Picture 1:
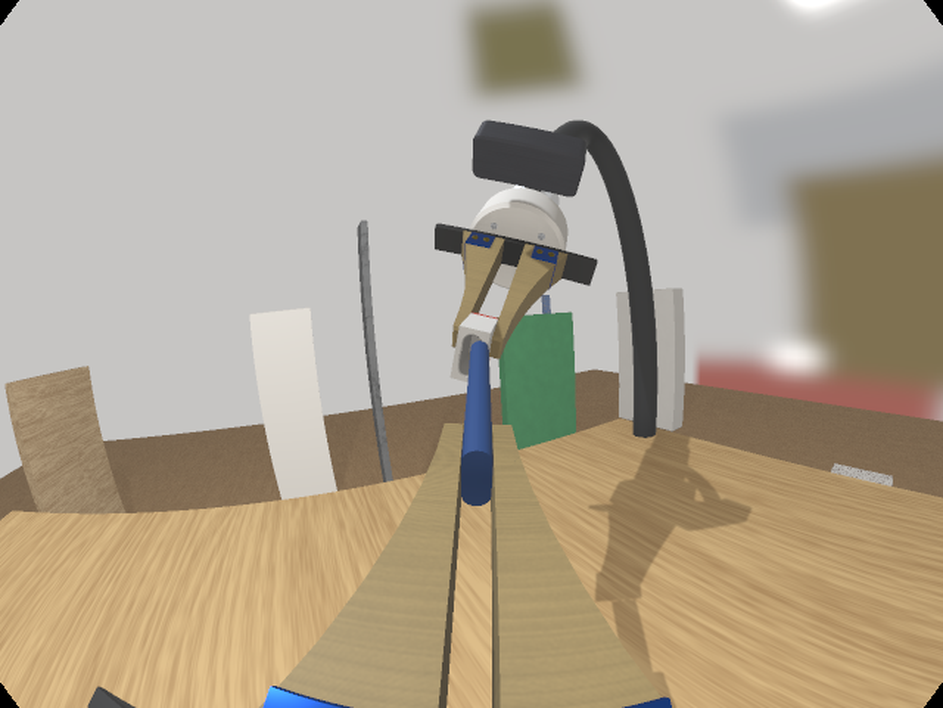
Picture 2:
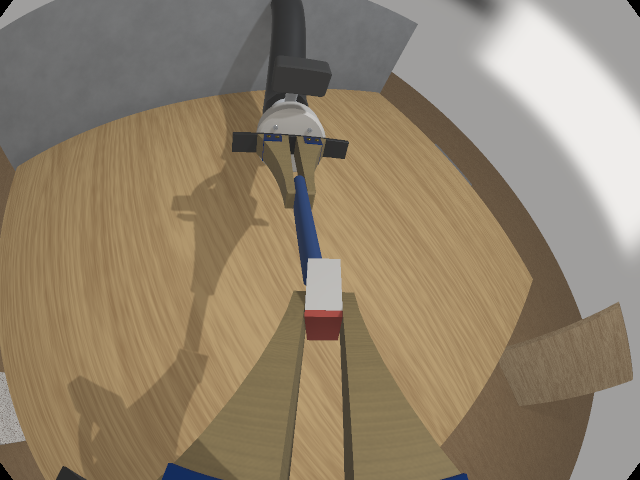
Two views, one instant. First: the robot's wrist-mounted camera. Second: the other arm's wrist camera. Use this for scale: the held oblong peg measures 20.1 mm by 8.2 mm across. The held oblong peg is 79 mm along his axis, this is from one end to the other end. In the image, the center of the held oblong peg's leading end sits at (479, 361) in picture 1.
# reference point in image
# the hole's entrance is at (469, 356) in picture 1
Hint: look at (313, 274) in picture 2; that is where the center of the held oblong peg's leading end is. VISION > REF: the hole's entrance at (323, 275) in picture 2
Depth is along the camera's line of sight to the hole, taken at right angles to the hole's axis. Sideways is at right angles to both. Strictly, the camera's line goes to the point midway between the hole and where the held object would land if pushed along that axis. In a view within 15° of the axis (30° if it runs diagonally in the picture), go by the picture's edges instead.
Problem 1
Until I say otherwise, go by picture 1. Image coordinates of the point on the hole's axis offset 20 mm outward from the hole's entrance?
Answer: (459, 372)
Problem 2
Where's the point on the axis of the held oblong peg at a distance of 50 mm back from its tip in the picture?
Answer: (478, 421)
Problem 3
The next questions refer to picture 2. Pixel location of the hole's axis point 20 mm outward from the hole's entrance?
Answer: (323, 245)
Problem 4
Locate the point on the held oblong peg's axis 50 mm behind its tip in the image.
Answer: (302, 211)
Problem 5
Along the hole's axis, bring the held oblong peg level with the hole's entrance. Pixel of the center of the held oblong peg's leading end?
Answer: (313, 276)
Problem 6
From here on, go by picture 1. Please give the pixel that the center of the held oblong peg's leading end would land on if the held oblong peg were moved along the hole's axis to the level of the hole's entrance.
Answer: (479, 360)
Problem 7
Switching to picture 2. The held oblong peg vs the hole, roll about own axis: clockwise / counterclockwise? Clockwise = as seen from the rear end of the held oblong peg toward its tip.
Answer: Counterclockwise
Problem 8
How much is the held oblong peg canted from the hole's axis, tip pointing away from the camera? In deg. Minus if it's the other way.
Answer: -1
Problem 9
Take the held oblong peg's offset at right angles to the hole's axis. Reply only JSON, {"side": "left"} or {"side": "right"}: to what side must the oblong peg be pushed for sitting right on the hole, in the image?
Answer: {"side": "right"}
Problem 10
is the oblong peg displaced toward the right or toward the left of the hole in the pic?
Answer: toward the left
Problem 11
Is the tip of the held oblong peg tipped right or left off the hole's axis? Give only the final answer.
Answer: Right
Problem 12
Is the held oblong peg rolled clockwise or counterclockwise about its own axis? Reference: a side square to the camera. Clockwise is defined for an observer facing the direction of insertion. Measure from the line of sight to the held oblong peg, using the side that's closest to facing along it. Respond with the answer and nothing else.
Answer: Counterclockwise
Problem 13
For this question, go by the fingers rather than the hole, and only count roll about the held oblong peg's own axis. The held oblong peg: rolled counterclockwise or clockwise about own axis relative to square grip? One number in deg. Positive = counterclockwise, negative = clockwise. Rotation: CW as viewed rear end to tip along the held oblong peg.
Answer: 0
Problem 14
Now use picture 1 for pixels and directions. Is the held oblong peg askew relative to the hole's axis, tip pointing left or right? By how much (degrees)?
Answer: Left, 10°
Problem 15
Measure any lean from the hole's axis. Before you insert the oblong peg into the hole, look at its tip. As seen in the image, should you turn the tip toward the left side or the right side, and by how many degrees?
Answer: The right side, 10 degrees
